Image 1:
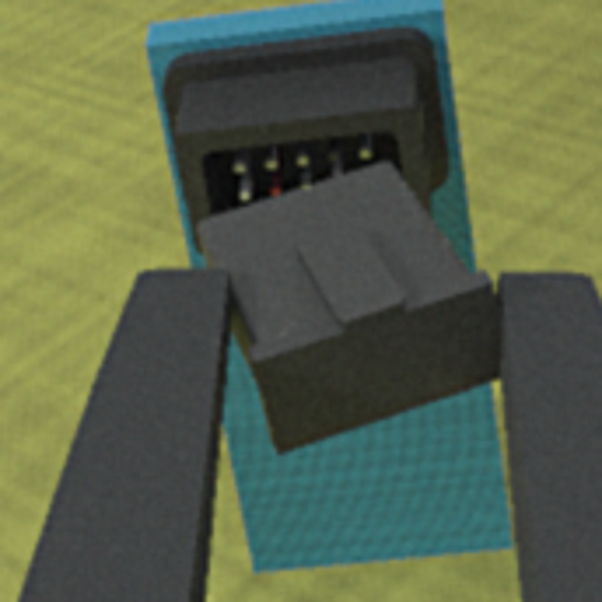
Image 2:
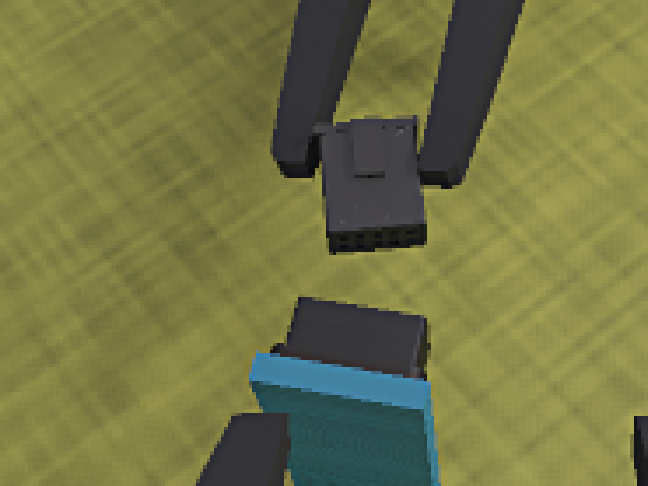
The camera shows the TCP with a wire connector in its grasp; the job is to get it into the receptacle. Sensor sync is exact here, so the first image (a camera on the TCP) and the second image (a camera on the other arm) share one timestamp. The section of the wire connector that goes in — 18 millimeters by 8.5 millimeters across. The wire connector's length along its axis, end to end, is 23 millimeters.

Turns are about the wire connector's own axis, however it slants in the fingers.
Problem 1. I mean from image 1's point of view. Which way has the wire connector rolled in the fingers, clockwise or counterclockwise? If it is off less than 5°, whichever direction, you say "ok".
Counterclockwise
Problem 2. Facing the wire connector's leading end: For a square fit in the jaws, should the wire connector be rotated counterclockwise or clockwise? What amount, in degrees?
Counterclockwise, 11°
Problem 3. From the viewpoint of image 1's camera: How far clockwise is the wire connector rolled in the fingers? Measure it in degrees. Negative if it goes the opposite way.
-11
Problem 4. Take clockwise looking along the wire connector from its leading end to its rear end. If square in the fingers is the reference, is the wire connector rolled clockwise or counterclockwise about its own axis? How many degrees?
Clockwise, 11°
